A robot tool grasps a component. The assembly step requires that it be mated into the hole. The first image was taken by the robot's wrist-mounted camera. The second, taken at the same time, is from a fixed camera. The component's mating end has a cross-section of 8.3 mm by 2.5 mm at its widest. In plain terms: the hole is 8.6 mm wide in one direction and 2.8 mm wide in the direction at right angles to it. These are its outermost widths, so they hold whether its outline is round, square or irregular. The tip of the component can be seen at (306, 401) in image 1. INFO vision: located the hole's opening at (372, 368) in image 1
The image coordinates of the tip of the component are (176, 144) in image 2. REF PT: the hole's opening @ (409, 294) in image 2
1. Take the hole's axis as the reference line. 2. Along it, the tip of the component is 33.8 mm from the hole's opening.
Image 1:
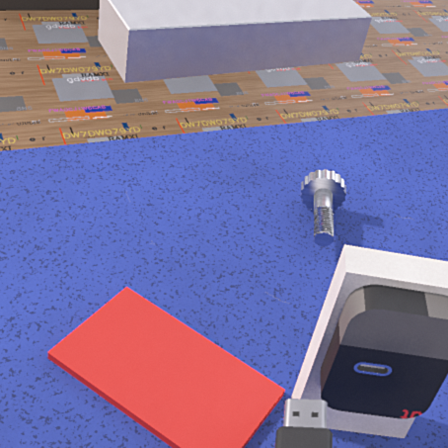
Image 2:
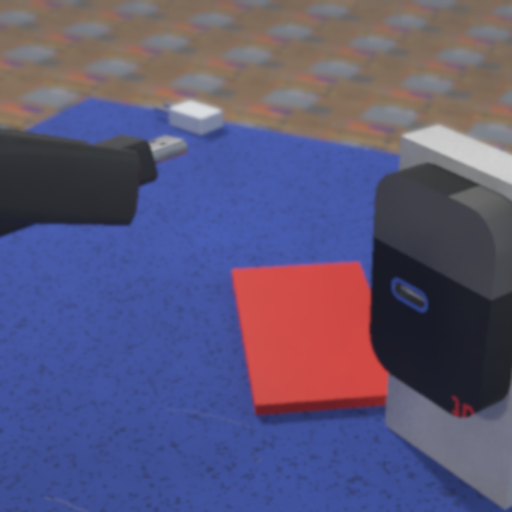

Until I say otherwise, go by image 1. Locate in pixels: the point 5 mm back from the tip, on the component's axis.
(305, 425)
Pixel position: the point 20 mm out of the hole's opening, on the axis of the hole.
(379, 437)
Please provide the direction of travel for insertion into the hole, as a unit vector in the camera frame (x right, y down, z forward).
[0.00, -0.60, 0.80]
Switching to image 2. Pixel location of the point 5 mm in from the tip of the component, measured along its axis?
(151, 152)
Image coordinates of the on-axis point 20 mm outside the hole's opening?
(326, 327)
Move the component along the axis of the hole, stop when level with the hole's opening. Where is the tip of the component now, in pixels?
(329, 104)
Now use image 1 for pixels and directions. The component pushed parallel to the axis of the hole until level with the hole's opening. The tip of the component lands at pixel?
(306, 276)
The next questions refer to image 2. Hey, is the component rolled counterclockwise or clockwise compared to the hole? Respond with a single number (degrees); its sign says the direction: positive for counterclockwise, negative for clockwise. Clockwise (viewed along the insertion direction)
+12
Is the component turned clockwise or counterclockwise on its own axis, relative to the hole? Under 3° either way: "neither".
Counterclockwise
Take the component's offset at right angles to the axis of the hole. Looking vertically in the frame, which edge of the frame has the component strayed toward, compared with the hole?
The top edge
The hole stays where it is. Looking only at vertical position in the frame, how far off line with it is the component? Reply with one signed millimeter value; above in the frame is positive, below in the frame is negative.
+38.5 mm
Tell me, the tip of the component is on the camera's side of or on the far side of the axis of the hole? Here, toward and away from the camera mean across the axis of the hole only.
Far side
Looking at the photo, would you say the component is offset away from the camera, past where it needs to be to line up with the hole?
Yes
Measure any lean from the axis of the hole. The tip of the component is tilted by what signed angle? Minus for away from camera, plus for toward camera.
+4°
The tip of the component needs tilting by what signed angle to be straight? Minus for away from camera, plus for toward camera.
-4°
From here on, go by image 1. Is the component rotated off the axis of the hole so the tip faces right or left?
Right
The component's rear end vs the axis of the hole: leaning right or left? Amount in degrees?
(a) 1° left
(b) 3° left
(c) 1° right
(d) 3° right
b
